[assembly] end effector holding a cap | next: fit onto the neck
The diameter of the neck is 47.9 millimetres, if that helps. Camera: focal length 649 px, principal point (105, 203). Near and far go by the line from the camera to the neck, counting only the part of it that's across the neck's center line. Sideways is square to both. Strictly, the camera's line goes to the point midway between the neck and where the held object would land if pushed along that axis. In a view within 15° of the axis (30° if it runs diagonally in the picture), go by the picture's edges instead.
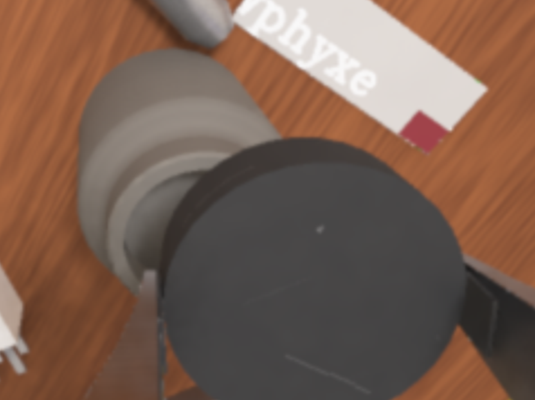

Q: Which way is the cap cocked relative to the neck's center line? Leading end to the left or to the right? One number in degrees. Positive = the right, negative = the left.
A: 1.5
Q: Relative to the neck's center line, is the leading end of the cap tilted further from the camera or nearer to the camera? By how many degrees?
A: further, 6.8°
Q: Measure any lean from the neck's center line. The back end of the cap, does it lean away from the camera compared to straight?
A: No
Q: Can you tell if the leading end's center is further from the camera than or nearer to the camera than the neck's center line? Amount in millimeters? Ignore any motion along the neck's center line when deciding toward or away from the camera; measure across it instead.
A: nearer, 6.5 mm
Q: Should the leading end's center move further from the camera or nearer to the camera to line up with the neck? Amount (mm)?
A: further, 6.5 mm
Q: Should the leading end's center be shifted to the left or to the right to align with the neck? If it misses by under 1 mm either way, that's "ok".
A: left
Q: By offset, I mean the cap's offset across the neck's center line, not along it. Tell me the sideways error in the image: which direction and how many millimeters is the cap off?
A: Right, 16.8 mm
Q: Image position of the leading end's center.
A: (291, 263)
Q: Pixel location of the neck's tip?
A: (199, 240)
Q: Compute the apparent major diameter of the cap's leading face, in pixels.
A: 269 px
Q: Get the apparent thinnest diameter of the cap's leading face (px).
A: 233 px
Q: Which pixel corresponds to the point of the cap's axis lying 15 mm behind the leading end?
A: (309, 300)
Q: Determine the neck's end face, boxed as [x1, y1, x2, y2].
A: [110, 157, 288, 313]
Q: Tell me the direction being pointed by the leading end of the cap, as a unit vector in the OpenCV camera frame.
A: [0.04, -0.36, 0.93]
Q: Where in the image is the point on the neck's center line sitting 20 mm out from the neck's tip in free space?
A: (213, 283)
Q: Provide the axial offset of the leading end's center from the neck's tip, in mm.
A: 32.6 mm
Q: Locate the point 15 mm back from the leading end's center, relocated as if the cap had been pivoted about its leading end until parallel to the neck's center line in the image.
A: (314, 307)
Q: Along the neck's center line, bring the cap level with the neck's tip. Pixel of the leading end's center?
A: (253, 194)
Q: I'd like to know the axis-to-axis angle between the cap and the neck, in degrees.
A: 7.0°
